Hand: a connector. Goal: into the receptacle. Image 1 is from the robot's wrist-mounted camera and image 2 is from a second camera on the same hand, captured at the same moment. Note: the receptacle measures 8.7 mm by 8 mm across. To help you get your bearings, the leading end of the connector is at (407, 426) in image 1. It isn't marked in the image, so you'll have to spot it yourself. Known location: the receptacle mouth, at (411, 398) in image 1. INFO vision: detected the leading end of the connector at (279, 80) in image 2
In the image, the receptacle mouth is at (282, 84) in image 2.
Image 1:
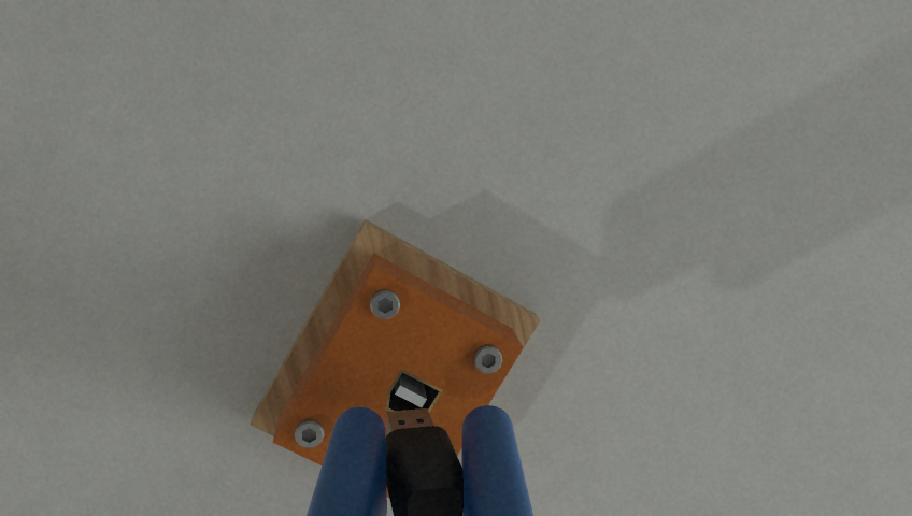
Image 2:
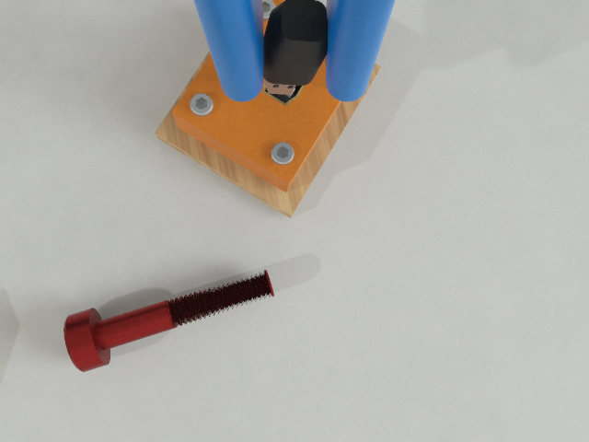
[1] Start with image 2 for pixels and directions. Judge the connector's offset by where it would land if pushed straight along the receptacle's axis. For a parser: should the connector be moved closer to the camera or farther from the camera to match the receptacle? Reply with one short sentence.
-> It should be moved farther from the camera.

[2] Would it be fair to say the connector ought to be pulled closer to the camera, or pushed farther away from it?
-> pushed

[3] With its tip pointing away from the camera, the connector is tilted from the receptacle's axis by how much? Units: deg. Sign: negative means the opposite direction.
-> 1

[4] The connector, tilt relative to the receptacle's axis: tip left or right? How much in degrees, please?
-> 5° left

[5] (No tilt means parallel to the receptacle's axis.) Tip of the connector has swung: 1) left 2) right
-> 1

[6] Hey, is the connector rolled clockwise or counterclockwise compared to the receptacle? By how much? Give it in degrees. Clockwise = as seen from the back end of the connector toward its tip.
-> 31° counterclockwise
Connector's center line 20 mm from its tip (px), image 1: (422, 475)
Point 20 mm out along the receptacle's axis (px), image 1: (417, 439)
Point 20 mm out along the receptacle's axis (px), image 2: (288, 51)
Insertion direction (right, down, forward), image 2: [-0.08, 0.14, 0.99]
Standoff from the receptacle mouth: 0.009 m
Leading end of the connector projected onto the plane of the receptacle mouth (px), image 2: (277, 93)
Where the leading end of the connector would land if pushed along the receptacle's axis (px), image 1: (404, 409)

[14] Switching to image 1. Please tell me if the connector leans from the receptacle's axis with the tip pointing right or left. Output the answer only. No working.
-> Left

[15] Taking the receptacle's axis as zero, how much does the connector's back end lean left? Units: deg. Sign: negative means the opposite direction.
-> -5
